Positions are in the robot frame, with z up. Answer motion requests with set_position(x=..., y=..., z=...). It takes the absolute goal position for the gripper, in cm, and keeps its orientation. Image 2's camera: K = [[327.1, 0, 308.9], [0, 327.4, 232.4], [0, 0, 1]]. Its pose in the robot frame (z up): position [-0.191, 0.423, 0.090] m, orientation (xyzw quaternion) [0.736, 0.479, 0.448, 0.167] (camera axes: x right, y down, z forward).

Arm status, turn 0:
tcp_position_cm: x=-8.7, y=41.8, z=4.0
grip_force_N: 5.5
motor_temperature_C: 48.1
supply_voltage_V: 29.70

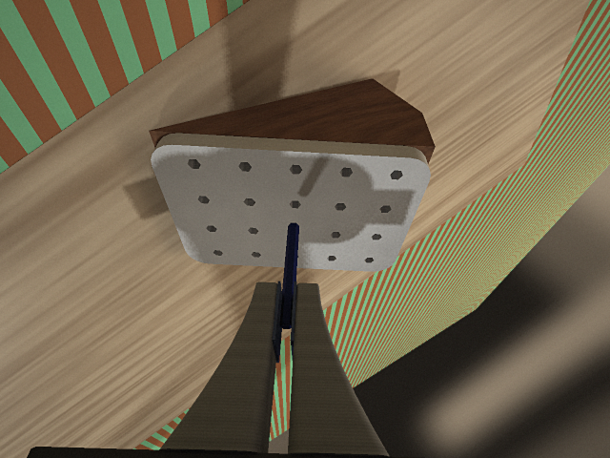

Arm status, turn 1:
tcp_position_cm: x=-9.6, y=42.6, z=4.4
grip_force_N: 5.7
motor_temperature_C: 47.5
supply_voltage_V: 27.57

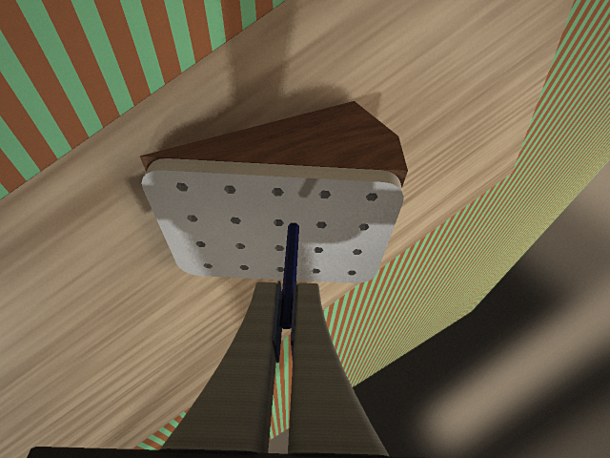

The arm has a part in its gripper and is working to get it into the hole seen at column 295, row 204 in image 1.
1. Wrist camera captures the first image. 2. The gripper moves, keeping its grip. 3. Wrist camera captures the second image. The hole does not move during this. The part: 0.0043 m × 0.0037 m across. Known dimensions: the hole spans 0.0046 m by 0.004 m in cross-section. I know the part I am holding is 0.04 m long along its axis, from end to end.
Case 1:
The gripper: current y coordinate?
42.6
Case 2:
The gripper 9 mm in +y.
set_position(x=-9.6, y=43.5, z=4.4)
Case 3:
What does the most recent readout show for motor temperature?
47.5 C
